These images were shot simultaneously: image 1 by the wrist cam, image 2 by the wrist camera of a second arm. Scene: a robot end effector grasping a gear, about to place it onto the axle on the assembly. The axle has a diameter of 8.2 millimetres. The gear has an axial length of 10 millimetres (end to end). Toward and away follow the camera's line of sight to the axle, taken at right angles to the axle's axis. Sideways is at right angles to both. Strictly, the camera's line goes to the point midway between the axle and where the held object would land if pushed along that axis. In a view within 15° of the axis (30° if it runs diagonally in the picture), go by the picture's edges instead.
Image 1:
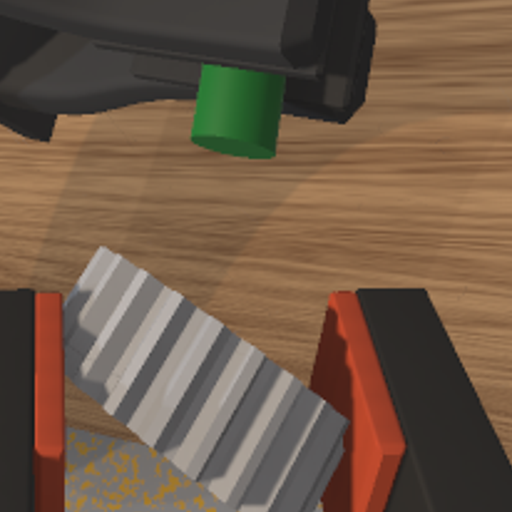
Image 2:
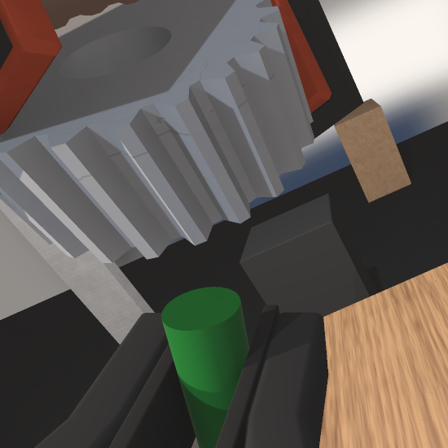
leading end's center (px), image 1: [220, 334]
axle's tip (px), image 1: [232, 147]
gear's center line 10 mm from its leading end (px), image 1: [161, 437]
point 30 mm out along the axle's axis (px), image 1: [178, 497]
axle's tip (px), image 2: [201, 307]
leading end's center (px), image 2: [181, 157]
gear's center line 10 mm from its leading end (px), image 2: [119, 55]
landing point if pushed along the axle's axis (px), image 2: [212, 300]
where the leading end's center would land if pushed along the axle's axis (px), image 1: [247, 151]
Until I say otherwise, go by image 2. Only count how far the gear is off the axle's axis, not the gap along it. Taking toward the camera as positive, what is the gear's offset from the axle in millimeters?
-0.9 mm
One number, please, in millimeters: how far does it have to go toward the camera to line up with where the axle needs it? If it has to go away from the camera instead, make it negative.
+0.9 mm
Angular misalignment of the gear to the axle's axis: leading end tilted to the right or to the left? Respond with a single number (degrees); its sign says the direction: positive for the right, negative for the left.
16.6
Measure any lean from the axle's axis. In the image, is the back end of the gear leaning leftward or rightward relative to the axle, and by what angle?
Leftward, 16.6°
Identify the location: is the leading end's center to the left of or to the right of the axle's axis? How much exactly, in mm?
right, 1.2 mm
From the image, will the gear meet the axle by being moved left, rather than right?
Yes
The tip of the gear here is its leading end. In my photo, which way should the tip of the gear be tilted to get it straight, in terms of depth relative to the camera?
Toward the camera
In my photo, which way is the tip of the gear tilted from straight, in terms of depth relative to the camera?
Away from the camera
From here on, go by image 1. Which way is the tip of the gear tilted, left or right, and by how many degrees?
Right, 21.9 degrees
